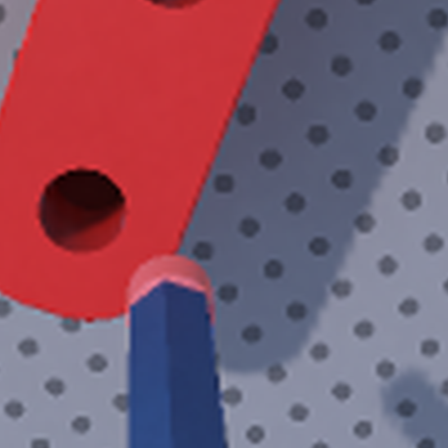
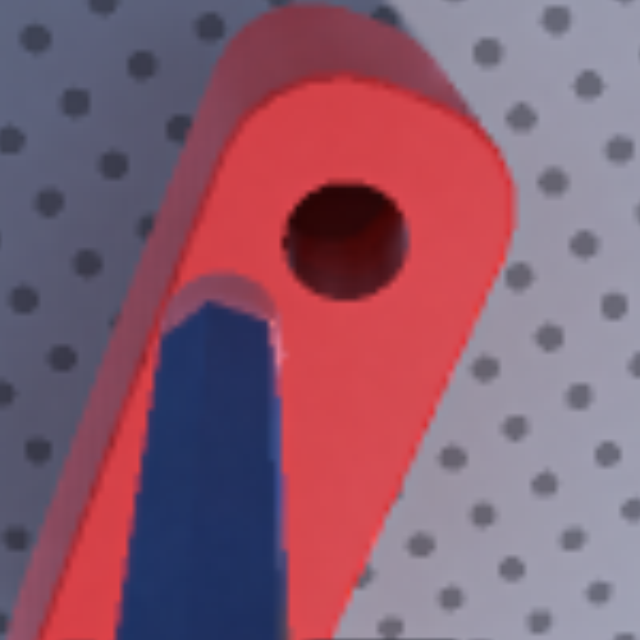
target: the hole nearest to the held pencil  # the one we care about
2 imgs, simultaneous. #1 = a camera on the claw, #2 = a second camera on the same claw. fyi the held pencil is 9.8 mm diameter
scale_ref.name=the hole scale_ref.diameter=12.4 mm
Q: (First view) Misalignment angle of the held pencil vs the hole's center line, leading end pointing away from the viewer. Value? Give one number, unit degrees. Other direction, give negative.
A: -1
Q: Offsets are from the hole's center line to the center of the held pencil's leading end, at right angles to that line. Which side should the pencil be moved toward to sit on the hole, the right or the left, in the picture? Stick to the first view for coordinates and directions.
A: left
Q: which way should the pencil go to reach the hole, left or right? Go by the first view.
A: left
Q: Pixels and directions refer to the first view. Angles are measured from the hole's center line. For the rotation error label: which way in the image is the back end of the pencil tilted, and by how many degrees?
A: Right, 2°
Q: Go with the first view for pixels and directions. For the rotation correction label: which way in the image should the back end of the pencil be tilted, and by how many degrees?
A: Left, 2°
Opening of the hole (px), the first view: (82,211)
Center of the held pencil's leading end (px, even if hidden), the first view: (170,291)
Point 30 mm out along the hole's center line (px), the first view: (63,280)
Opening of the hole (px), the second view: (346,241)
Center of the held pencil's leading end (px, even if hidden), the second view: (221,325)
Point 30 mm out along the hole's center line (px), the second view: (373,339)
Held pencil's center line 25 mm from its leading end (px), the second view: (216,432)
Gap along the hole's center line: 30.6 mm
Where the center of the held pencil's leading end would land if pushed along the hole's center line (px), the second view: (218,228)
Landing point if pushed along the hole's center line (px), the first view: (172,219)
